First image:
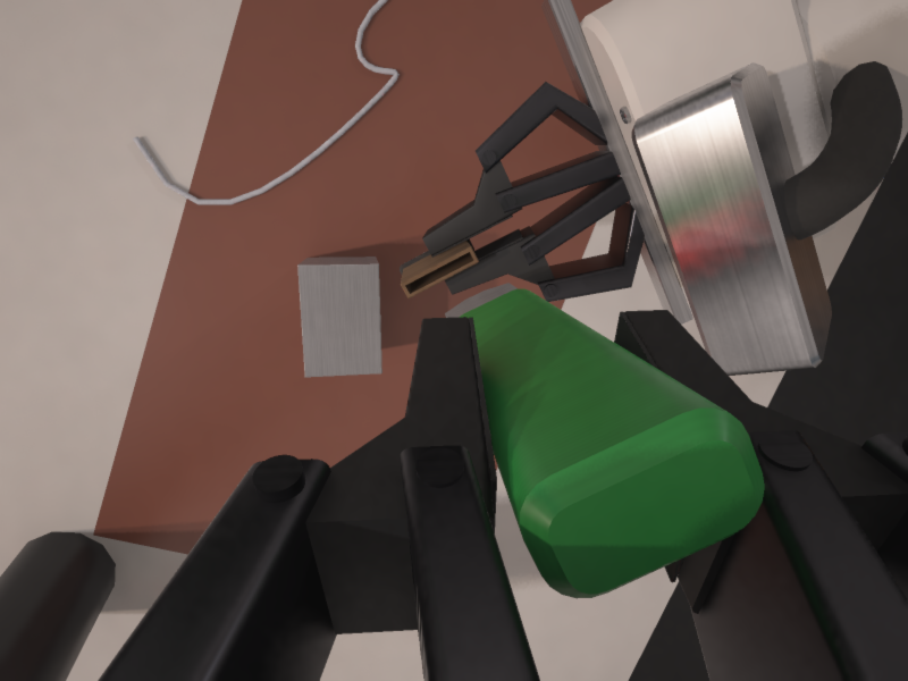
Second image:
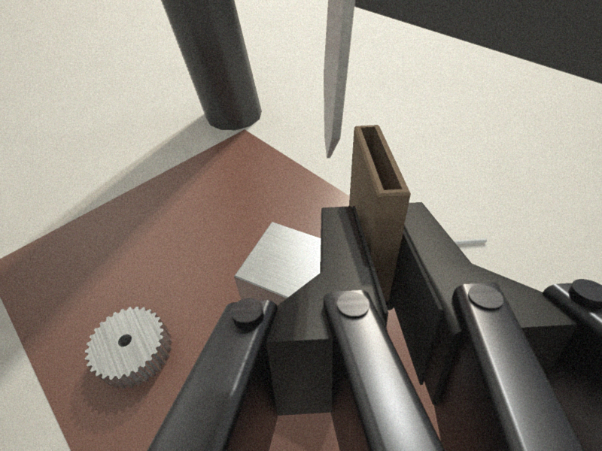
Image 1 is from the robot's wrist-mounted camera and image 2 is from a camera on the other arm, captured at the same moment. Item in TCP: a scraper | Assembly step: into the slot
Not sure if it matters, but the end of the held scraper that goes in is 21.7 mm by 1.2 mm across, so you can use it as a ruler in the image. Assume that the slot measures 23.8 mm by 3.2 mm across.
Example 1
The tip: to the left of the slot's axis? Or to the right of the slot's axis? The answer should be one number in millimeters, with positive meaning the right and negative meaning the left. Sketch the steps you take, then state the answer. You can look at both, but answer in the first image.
Tip at [474, 296], slot at [439, 273]
Gap along the axis ≈ 6.0 mm
Pushed straight in, it lands at [472, 292]
Its miss has a component of 33.4 px to the right
Scale that way ≈ 3.04 px/mm
Offset = 33.4 / 3.04 = 11.0 mm
Answer: 11.0
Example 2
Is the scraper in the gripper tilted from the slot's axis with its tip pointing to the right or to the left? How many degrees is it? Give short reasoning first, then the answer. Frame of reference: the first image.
Tip at [474, 296]
50 mm back along its center line: [499, 327]
If it were straight, that would be at [495, 341]
The difference has a component of 3.5 px to the right
At about 4.32 px/mm, that's 3.5 / 4.32 = 0.8 mm
Its back end leans asin(0.8 / 50) = 1° that way, so its tip points to the left
Answer: left, 1°
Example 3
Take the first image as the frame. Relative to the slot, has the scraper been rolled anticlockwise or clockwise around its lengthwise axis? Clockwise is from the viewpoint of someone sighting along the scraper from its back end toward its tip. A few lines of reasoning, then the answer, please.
Across its tip, its midline runs from [464, 300] to [484, 291]
Matched to the slot, that would run from [465, 301] to [484, 291]
So it's rolled about 2° clockwise
Answer: clockwise
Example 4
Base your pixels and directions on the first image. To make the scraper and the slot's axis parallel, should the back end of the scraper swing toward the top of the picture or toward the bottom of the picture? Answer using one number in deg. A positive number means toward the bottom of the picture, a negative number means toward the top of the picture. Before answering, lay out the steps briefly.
Tip at [474, 296]
50 mm back along its center line: [499, 327]
If it were straight, that would be at [495, 341]
The difference has a component of 14.6 px toward the top of the picture
At about 4.18 px/mm, that's 14.6 / 4.18 = 3.5 mm
Its back end leans asin(3.5 / 50) = 4° that way, so its tip points toward the bottom of the picture
Answer: 4
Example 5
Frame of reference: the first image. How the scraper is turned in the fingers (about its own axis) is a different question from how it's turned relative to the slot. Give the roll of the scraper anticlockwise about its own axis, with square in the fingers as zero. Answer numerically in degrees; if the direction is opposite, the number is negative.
24
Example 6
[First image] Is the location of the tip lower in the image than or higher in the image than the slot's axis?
lower
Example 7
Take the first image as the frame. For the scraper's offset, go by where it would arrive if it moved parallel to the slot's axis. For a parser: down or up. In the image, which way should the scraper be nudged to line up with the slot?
up
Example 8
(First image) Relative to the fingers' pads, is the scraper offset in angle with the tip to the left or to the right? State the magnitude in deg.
left, 2°
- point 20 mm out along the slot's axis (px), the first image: [441, 284]
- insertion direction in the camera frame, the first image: [-0.06, -0.29, 0.96]
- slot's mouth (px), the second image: [378, 154]
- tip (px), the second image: [327, 147]
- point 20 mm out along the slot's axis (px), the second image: [392, 43]
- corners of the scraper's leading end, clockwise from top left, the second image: [324, 136], [327, 136], [330, 158], [326, 158]
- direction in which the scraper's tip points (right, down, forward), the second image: [-0.02, 0.72, 0.69]
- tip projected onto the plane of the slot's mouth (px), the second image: [326, 176]
